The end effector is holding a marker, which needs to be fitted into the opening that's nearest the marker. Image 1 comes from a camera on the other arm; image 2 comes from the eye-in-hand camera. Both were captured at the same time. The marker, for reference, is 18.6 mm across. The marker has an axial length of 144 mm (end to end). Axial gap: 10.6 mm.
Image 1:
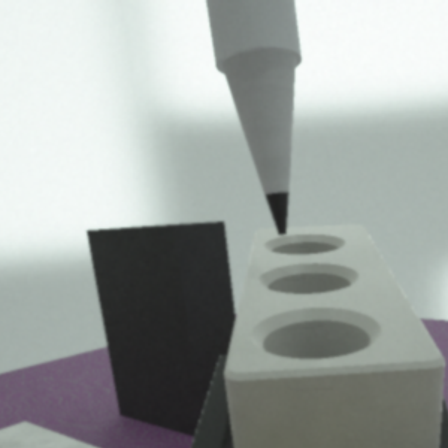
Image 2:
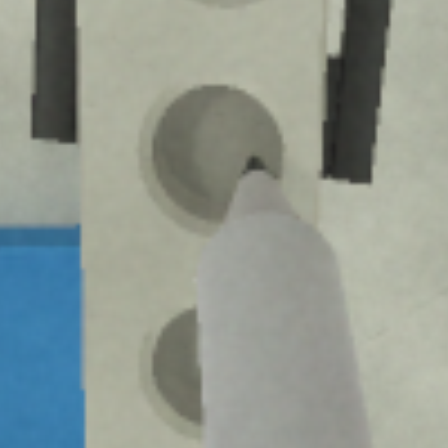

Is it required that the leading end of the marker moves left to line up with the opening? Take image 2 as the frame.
yes

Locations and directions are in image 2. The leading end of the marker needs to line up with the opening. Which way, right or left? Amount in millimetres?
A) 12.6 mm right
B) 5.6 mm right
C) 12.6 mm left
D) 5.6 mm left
D

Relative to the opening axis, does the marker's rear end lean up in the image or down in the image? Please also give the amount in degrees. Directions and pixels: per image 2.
16° down

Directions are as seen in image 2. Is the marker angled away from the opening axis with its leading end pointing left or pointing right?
left

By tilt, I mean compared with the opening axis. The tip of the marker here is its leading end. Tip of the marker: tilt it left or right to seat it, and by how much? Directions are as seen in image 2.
Right by 3°

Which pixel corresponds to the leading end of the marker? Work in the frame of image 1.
[282, 234]

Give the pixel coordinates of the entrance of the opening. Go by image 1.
[309, 277]

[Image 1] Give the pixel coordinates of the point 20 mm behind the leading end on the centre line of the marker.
[269, 141]

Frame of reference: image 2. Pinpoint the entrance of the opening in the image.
[218, 156]

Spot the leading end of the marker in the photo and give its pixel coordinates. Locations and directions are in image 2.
[254, 161]

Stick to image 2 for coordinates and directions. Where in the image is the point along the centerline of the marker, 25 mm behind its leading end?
[264, 242]

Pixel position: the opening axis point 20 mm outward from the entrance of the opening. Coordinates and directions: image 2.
[213, 178]

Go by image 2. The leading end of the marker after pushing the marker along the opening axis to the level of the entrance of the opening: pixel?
[255, 150]

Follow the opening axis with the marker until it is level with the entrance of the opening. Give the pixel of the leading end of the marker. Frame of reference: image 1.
[285, 280]
